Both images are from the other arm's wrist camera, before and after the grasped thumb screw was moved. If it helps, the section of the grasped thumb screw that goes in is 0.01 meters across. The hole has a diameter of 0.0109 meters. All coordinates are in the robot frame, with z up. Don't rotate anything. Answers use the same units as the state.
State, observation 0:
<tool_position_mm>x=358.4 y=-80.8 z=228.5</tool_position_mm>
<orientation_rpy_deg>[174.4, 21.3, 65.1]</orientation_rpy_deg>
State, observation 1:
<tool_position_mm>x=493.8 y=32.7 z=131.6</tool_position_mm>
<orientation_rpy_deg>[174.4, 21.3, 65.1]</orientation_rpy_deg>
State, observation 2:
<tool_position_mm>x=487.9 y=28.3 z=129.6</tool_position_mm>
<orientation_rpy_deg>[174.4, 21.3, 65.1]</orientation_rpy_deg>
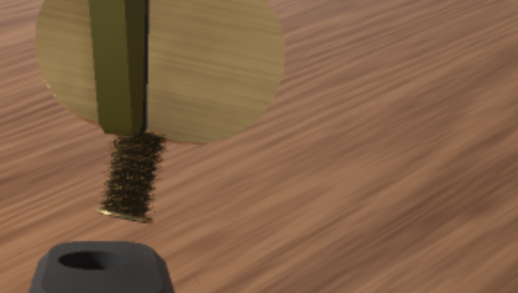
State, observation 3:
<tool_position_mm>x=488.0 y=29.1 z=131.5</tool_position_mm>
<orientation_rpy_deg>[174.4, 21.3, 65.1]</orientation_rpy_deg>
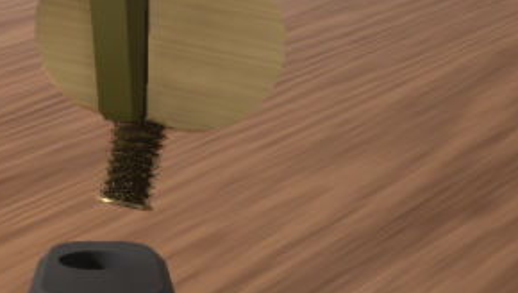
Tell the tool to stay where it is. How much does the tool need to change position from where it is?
x=0.0 y=0.0 z=0.0
